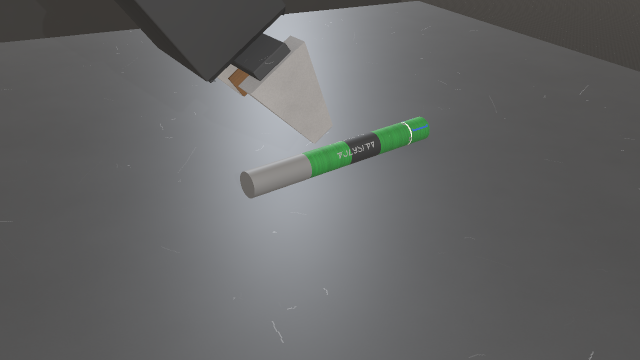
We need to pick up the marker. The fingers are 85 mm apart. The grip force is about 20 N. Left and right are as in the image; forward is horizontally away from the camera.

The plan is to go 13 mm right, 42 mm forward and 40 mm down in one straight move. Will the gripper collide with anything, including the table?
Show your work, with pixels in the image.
Path of the gripper's tip: (282, 109) to (306, 141)
Height above the table: 40 mm to 0 mm
After 37 mm, a finger hits the marker at (324, 160).
Answer: Yes
